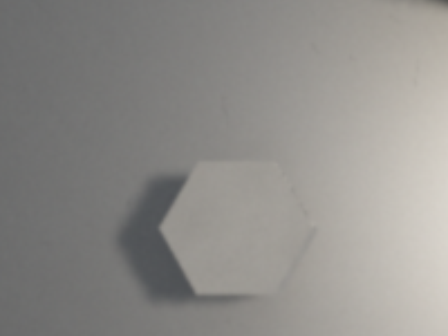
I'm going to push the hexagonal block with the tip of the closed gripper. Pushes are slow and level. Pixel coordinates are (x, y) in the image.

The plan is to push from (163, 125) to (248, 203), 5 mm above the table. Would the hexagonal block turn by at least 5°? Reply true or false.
true
